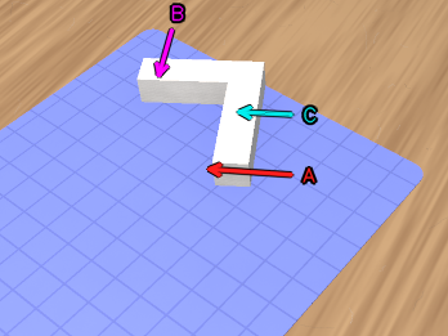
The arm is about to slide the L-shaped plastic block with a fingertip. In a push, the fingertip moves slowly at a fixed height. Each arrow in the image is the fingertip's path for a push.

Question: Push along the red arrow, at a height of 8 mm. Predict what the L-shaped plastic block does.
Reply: It slides, and turns clockwise by about 25° (seen from above).
